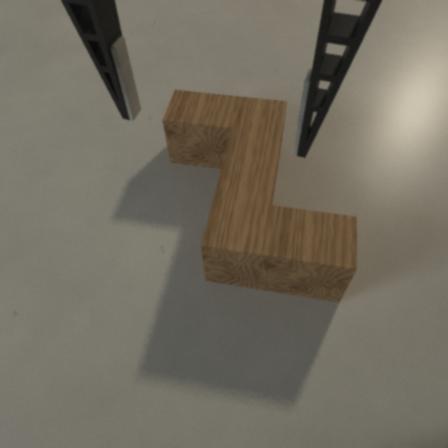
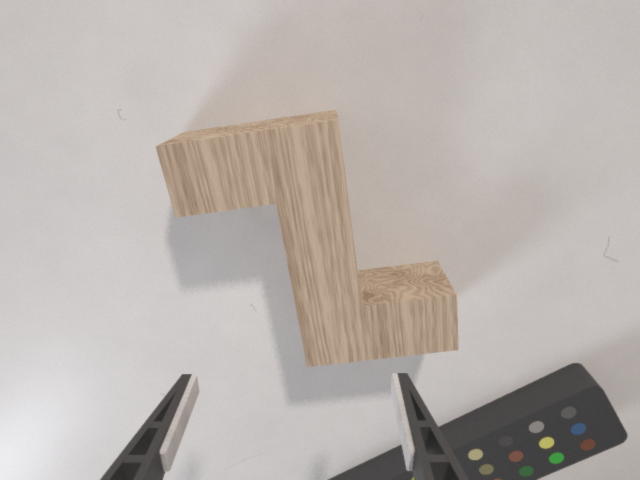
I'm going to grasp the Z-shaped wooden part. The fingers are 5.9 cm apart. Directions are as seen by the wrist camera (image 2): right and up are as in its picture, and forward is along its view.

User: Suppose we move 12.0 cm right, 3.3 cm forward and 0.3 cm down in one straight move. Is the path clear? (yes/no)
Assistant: yes
